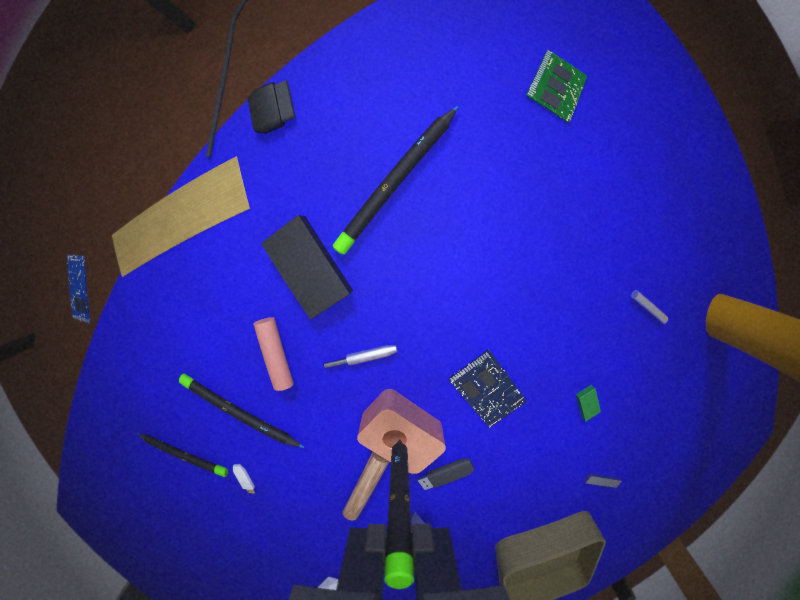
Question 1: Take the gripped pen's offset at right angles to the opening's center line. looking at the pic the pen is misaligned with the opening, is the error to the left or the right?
to the right
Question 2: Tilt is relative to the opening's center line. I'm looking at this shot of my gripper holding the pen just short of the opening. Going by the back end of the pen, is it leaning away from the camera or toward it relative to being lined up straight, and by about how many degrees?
Toward the camera, 13°
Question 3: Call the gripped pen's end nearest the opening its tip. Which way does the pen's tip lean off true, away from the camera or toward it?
Away
